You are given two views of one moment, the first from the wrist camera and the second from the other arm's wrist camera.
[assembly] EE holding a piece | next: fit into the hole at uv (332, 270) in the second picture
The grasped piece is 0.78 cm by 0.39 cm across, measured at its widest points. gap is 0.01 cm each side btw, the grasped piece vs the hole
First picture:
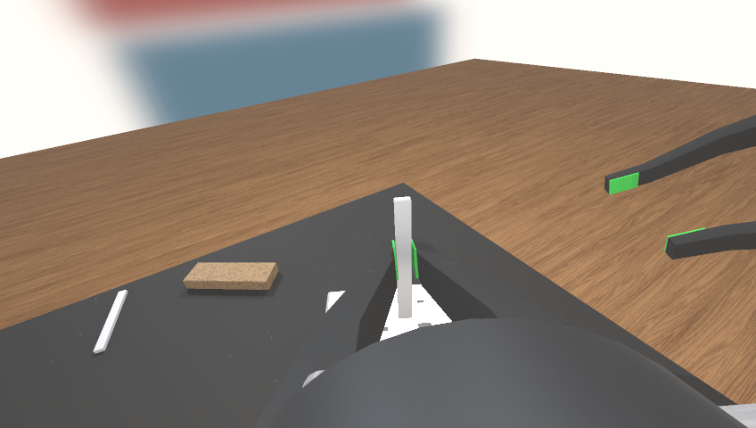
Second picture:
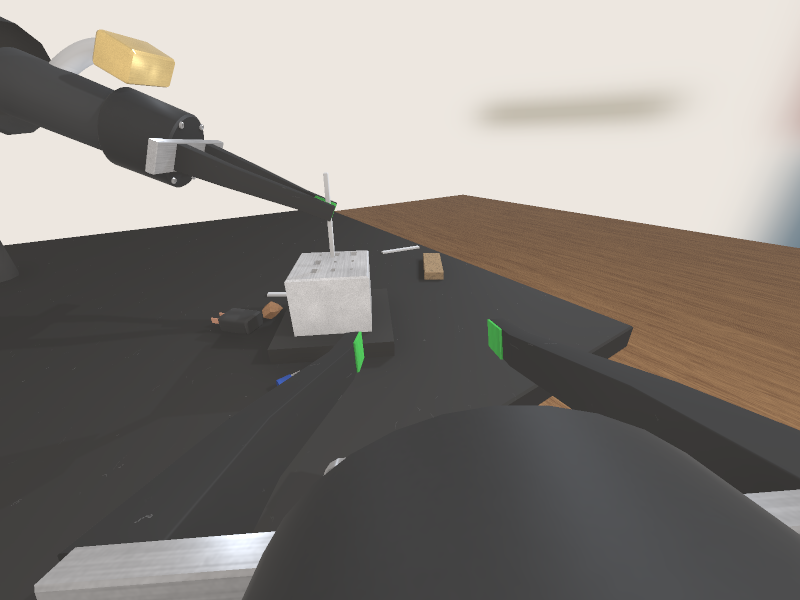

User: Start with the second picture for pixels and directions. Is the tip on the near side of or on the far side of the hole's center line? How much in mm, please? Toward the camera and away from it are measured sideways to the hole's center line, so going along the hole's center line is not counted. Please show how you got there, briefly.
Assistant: The second picture: tip at x=332, y=256, hole at x=332, y=270
The first picture: tip at x=405, y=316, hole at x=424, y=325
Let g be the gap along the axis, d the offset away from the second picture's camera, and s the offset to the right in the second picture
s ≈ 1.5 mm
In the second picture it looks 13.7 mm out along the axis: 0.94 g + 0.34 d = 13.7
In the first picture it looks -11.6 mm across the axis (right is positive): -0.96 d - 0.28 s = -11.6
Solving: g = 10.4 mm, d = 11.6 mm
Answer: far side, 11.6 mm
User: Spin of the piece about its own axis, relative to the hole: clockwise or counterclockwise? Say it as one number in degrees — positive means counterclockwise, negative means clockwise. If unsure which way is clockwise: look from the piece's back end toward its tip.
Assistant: 0
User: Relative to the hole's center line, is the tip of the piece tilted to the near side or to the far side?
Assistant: far side
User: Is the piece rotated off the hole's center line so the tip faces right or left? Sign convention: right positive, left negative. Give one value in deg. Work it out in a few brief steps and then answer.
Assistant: Tip at x=332, y=256
50 mm back along its center line: x=328, y=206
If it were straight, that would be at x=327, y=206
The difference has a component of 1.5 px right
At about 1.07 px/mm, that's 1.5 / 1.07 = 1.4 mm
Its back end leans asin(1.4 / 50) = 2° that way, so its tip points left
Answer: -2
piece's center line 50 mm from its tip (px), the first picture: x=403, y=249
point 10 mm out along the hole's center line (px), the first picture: x=424, y=314
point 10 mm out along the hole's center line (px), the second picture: x=331, y=260
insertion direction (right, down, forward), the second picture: [0.02, 0.90, 0.44]
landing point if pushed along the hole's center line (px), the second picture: x=333, y=266
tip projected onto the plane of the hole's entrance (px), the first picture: x=405, y=327
